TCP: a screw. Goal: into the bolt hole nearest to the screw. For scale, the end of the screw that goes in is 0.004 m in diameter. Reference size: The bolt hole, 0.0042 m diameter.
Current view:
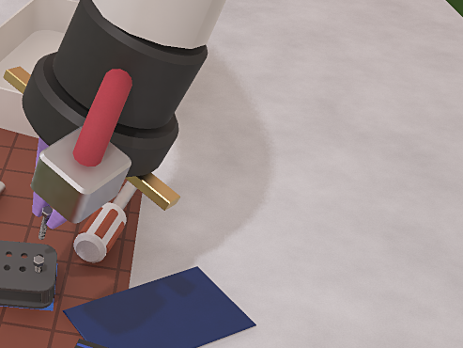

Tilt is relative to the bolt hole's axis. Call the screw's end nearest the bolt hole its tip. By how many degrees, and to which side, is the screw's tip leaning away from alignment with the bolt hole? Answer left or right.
6.5 degrees, left
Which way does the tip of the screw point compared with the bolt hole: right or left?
Left
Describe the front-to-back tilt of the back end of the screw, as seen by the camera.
Leaning toward the camera
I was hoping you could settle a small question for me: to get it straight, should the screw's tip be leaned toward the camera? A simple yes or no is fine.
Yes
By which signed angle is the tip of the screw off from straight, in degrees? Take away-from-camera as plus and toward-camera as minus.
+5.1°
